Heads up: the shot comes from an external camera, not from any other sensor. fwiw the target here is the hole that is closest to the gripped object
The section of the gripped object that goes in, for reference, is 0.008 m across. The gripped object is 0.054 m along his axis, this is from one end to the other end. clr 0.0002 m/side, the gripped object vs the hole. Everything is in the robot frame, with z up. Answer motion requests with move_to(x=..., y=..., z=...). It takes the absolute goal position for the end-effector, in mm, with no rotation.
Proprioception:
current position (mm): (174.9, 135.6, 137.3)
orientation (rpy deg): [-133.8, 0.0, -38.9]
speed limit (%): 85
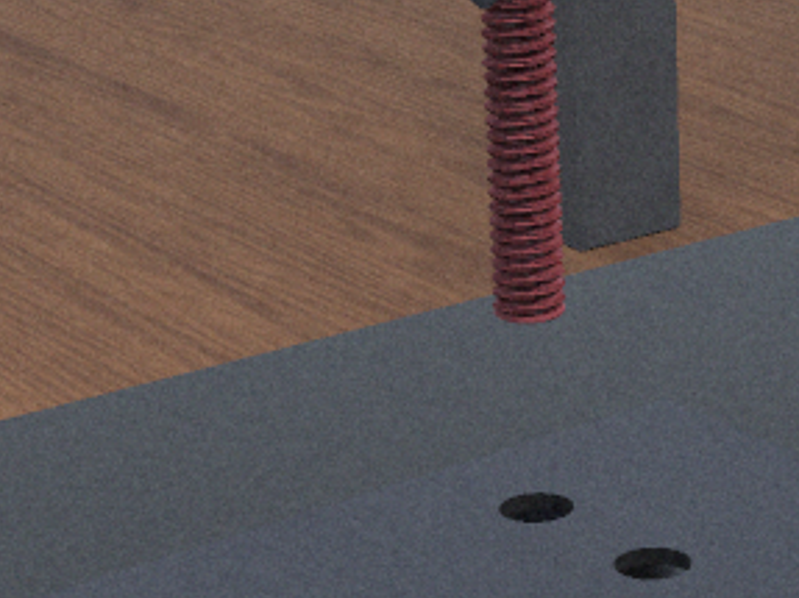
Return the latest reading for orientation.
[-133.8, 0.0, -38.9]

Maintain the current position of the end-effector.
move_to(x=174.9, y=135.6, z=137.3)

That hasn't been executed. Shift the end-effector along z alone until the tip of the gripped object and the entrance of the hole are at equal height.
move_to(x=174.9, y=135.6, z=114.6)
